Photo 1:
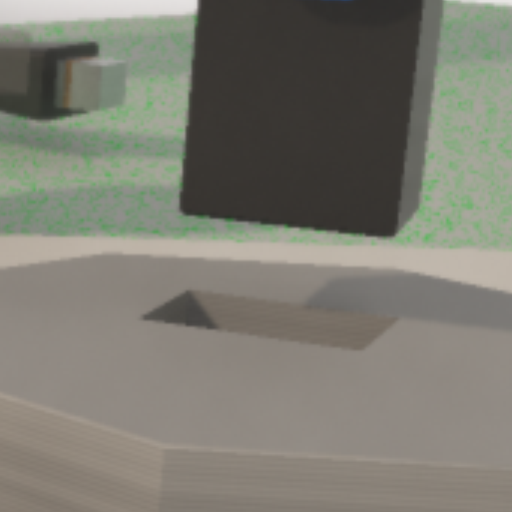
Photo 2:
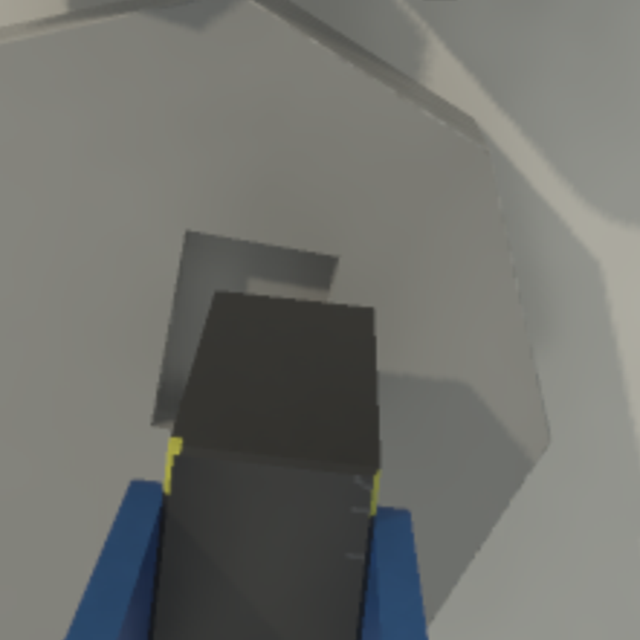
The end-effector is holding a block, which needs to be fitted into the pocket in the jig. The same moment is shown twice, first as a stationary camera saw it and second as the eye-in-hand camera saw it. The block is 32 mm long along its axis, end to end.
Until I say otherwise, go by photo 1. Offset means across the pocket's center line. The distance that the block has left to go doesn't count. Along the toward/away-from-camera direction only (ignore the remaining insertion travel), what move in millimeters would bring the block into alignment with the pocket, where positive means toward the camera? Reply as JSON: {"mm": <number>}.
{"mm": 4.8}

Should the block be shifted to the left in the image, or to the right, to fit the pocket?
It should be shifted to the left.

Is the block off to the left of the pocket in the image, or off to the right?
It's off to the right.
